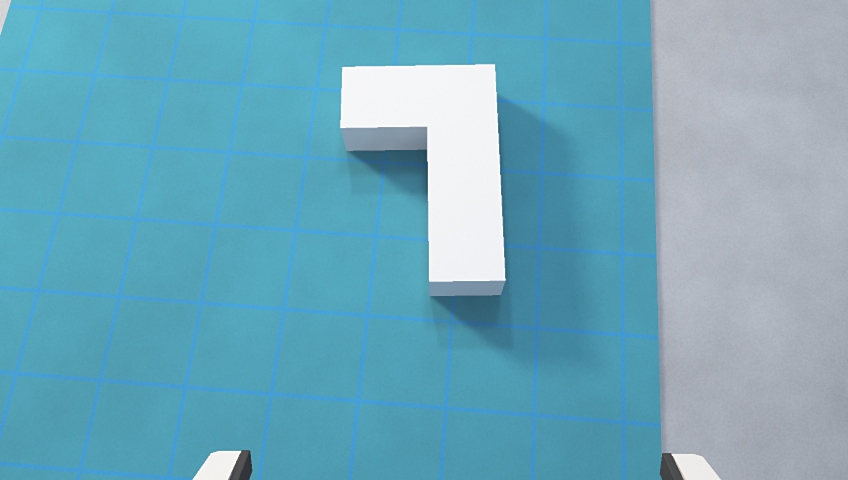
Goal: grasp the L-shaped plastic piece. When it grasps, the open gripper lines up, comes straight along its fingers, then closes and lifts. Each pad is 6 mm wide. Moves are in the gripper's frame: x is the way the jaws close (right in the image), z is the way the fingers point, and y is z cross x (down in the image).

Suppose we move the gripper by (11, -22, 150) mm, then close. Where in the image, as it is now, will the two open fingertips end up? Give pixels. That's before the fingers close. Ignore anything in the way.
(363, 174) and (586, 174)

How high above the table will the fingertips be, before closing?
24 mm

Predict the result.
The fingers miss it, and close on air.

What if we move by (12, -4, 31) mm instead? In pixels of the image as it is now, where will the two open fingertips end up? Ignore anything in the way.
(324, 370) and (674, 372)

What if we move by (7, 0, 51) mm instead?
(317, 345) and (632, 346)
